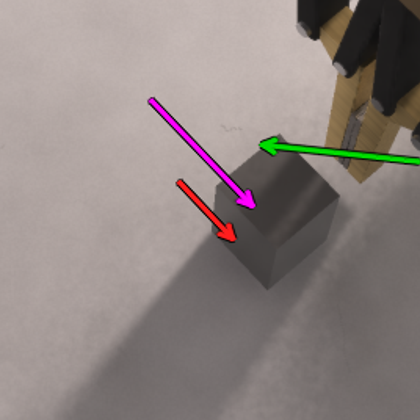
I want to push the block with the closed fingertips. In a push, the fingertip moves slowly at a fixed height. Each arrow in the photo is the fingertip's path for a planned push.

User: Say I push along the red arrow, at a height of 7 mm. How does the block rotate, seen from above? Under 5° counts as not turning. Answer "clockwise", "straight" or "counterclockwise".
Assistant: counterclockwise
